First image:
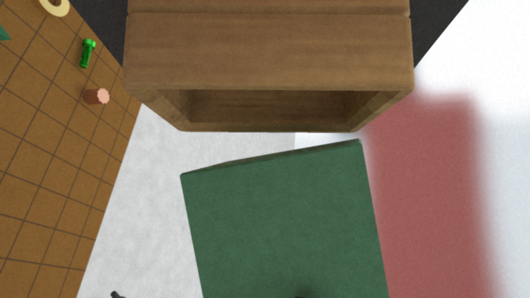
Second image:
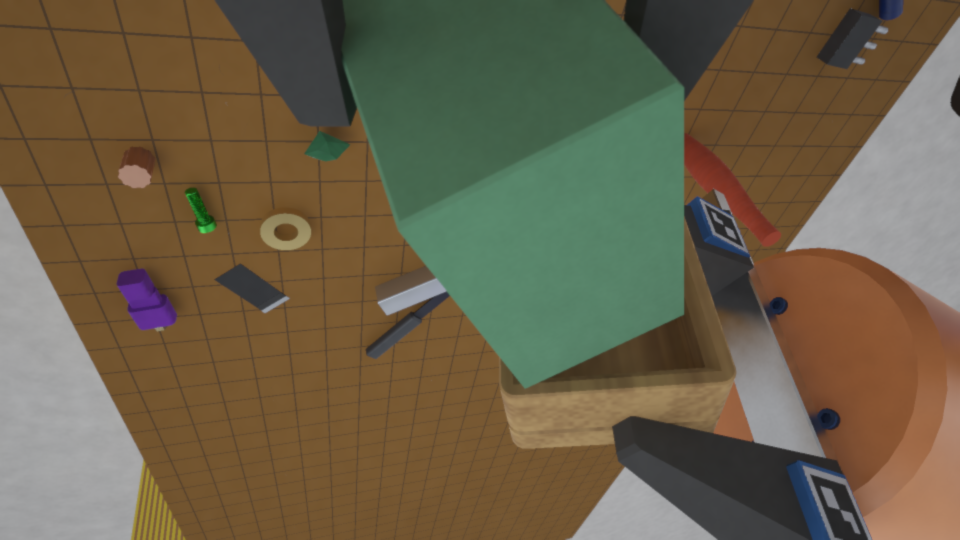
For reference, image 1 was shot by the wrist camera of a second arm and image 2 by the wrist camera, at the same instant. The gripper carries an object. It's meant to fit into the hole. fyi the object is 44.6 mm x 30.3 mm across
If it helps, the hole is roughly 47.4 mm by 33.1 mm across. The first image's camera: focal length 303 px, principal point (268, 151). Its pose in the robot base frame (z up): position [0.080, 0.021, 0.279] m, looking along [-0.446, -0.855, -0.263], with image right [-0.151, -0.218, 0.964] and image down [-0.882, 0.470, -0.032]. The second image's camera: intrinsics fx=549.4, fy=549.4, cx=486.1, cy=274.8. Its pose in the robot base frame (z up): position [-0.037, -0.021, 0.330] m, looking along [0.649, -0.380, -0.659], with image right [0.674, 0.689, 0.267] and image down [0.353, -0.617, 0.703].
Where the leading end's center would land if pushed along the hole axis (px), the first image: (278, 123)
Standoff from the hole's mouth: 8.6 mm
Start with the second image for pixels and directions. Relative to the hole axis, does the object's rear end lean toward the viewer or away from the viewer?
Toward
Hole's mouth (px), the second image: (597, 270)
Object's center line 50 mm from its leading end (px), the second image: (472, 53)
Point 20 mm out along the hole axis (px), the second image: (598, 199)
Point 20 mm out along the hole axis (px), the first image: (267, 195)
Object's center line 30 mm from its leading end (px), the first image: (297, 258)
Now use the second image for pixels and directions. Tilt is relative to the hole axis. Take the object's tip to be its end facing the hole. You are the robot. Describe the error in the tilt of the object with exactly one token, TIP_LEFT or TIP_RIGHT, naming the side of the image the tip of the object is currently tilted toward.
TIP_RIGHT
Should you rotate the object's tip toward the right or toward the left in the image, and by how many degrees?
Toward the left, 9°
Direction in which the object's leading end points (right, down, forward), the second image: [0.30, 0.47, 0.83]
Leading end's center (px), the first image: (278, 154)
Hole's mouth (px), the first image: (268, 115)
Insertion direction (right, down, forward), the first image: [0.01, -0.99, 0.15]
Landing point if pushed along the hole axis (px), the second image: (555, 285)
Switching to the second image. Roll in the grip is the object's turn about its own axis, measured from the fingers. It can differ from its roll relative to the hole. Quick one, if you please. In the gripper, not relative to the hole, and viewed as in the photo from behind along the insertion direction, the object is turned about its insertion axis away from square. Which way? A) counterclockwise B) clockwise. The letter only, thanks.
A
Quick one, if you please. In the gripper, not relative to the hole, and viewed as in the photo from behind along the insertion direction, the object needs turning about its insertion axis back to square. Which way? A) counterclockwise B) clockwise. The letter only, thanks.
B
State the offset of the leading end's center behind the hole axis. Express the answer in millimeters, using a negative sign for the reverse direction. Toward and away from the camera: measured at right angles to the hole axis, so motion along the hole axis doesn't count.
-3.7
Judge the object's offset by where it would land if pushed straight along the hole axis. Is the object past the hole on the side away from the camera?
No
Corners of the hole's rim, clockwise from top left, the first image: (149, 92), (387, 94), (344, 130), (190, 129)
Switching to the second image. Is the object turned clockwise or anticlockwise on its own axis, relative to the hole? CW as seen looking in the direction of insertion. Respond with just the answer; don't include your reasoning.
Anticlockwise
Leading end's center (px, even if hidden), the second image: (553, 257)
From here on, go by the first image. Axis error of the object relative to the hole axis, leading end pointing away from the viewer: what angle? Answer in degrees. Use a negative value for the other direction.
-10
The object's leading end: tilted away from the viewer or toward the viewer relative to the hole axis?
Toward
